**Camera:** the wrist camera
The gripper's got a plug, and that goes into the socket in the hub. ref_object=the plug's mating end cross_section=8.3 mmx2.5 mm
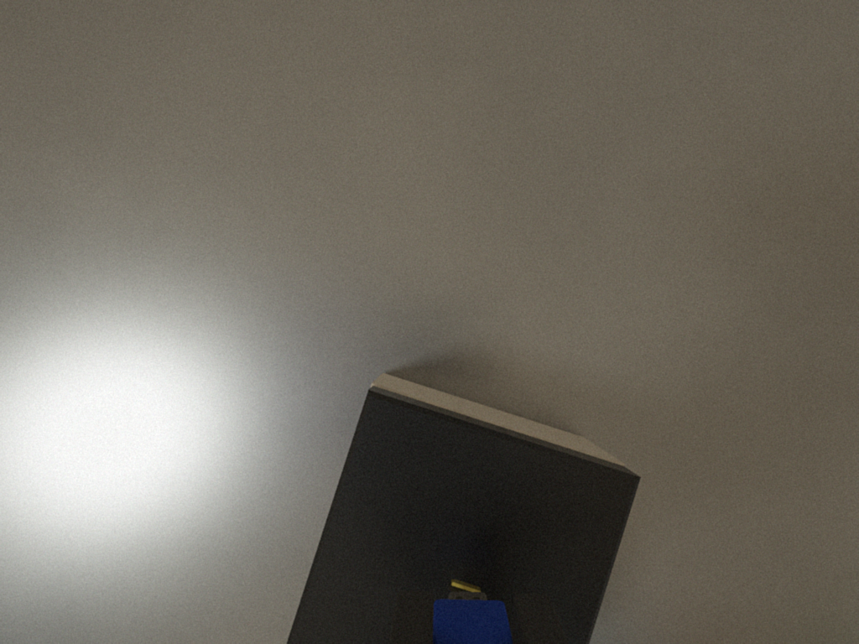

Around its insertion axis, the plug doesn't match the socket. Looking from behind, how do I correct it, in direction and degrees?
Clockwise by 17°

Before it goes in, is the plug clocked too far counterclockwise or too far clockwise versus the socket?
counterclockwise

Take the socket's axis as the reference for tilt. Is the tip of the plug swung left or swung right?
It's swung right.
